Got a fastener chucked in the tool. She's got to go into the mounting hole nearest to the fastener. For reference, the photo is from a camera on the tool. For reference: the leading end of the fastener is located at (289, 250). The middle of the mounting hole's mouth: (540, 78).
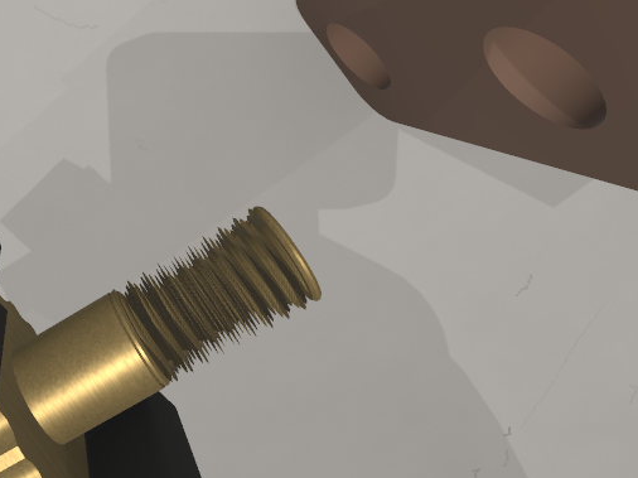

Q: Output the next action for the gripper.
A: Swing the fastener's tail end 7° toward the bottom of the picture and 4° to the far side, pivoting on its tip. Move the fastener 2.4 mm toward the bottom of the picture and 4.5 mm to the near side. Then push it straight in.
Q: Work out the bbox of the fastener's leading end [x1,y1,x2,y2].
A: [259, 207, 321, 295]
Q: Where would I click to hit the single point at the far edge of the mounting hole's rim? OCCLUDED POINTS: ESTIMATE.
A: (515, 96)
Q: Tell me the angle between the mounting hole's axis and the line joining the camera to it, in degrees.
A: 65
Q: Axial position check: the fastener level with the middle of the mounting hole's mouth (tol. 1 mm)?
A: no
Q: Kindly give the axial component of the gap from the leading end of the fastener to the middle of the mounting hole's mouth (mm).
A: 46.2
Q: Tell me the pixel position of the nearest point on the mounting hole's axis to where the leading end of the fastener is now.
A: (300, 260)
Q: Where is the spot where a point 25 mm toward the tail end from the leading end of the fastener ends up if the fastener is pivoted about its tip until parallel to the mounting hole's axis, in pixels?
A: (178, 335)
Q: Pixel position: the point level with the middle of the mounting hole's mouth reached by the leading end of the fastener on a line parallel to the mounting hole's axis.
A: (517, 76)
